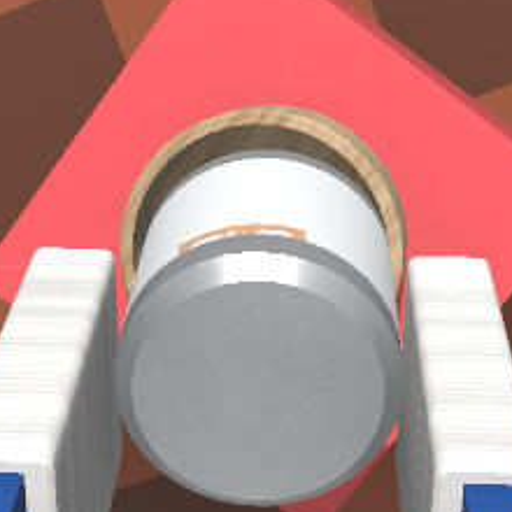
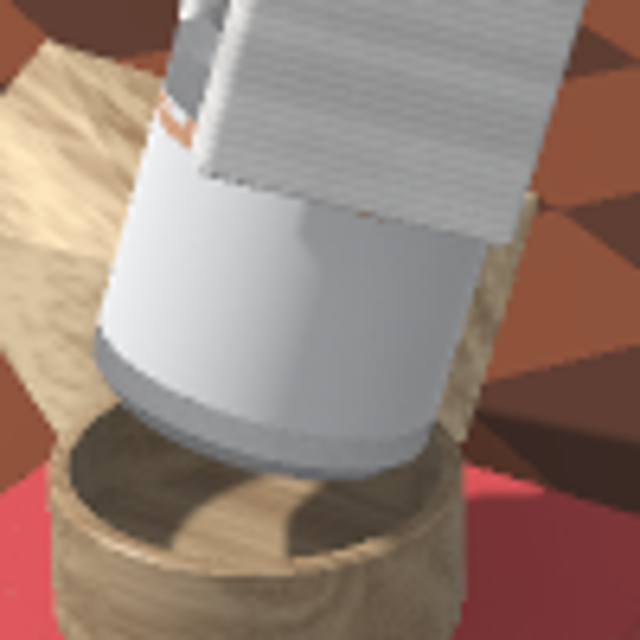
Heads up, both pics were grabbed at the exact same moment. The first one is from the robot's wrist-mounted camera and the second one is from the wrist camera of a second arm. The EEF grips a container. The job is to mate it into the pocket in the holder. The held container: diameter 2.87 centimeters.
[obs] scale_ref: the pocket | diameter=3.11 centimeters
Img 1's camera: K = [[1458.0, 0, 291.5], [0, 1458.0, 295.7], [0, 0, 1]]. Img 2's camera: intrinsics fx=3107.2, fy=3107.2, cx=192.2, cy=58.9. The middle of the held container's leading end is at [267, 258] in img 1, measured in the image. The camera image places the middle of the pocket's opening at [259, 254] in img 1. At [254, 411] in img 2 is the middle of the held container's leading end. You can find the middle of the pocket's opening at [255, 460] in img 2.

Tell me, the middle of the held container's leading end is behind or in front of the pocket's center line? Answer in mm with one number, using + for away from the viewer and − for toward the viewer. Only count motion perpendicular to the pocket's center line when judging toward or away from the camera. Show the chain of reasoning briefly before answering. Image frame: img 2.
Leading end at [254, 411], pocket at [255, 460]
Gap along the axis ≈ 3.8 mm
Pushed straight in, it lands at [254, 451]
Its miss has a component of 9.4 px away from the viewer
Scale that way ≈ 6.05 px/mm
Offset = 9.4 / 6.05 = 1.6 mm
So: 1.6

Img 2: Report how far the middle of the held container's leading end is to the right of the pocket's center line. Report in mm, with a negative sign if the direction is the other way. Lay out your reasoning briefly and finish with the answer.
Leading end at [254, 411], pocket at [255, 460]
Gap along the axis ≈ 3.8 mm
Pushed straight in, it lands at [254, 451]
Its miss has a component of 1.0 px to the left
Scale that way ≈ 12.07 px/mm
Offset = 1.0 / 12.07 = 0.1 mm
So: -0.1

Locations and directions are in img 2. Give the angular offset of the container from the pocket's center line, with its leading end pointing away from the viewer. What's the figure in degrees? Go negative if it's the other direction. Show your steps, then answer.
If it were straight, the container would be seen about 61° from end-on
It's seen about 69° from end-on
Its back end leans 69 - 61 = 8° away from the viewer, so its leading end points toward the viewer
So: -8

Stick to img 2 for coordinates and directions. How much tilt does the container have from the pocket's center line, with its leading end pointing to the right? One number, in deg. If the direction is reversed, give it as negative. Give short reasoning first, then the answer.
Leading end at [254, 411]
10 mm back along its center line: [285, 301]
If it were straight, that would be at [252, 303]
The difference has a component of 33.2 px to the right
At about 12.26 px/mm, that's 33.2 / 12.26 = 2.7 mm
Its back end leans asin(2.7 / 10) = 16° that way, so its leading end points to the left
So: -16
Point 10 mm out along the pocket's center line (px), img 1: [246, 266]
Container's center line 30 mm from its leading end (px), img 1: [258, 385]
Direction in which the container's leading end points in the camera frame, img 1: [0.02, -0.44, 0.90]
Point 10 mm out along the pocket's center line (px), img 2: [254, 353]
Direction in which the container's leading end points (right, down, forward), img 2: [-0.25, 0.93, 0.27]
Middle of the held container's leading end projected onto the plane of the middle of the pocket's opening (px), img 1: [272, 254]

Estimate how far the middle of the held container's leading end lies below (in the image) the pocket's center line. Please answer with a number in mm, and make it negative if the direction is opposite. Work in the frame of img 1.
0.0

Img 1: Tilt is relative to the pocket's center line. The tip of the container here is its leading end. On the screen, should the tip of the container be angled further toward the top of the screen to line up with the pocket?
No

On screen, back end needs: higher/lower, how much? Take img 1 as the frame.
Higher, 16°
